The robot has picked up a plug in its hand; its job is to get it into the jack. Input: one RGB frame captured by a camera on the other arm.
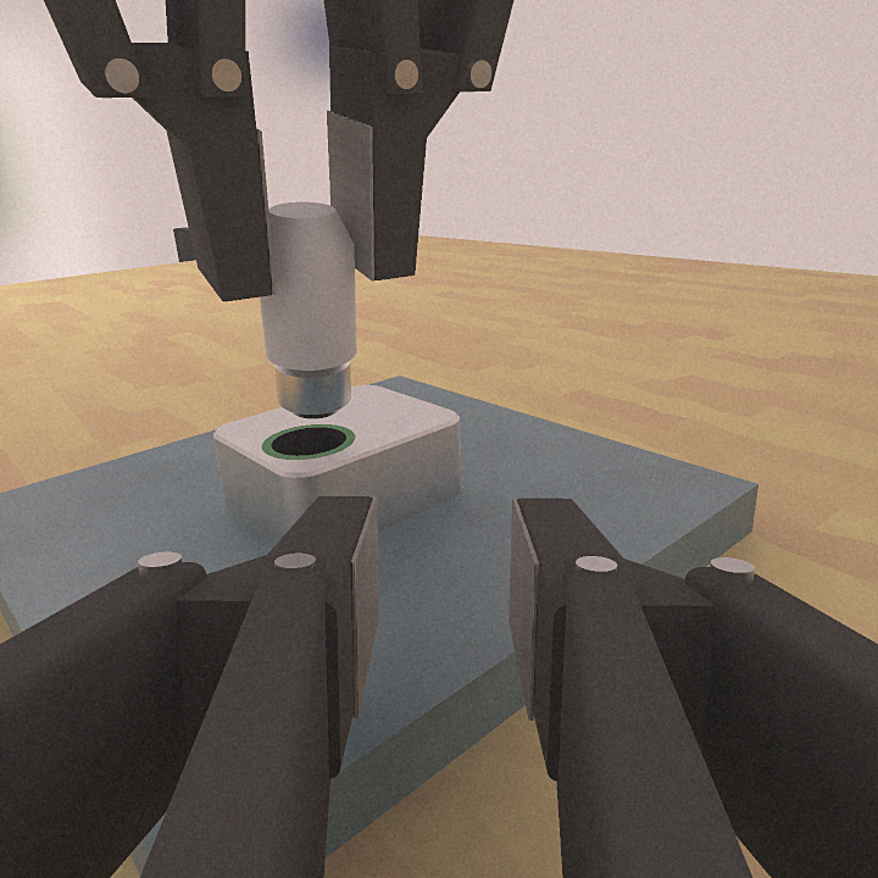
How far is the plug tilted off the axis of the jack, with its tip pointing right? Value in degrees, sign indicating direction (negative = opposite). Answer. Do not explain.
-3
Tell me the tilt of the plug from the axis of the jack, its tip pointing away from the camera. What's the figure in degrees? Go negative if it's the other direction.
10
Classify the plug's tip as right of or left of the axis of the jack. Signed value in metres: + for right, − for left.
0.0024
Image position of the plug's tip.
x=315, y=406
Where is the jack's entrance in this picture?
x=309, y=441
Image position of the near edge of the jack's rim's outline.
x=310, y=455
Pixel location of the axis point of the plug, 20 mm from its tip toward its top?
x=310, y=325
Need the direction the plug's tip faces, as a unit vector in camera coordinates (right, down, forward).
[-0.04, 0.85, 0.53]
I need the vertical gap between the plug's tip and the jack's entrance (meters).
0.0086
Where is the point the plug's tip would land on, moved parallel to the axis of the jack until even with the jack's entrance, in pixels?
x=319, y=440
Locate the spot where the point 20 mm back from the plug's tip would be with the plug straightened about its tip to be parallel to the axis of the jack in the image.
x=304, y=320
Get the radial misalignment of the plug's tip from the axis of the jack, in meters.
0.0024
